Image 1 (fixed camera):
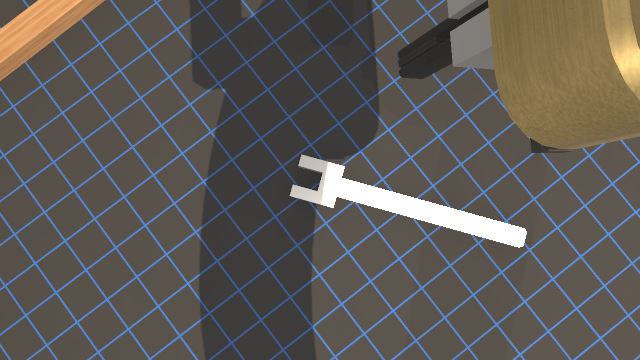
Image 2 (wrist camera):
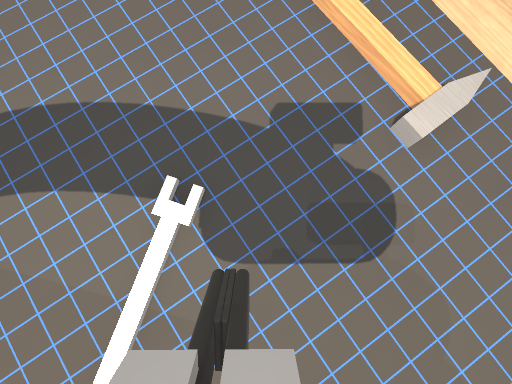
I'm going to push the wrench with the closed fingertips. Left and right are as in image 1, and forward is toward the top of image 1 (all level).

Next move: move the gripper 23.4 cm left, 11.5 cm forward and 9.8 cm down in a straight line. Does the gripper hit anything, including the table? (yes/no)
yes
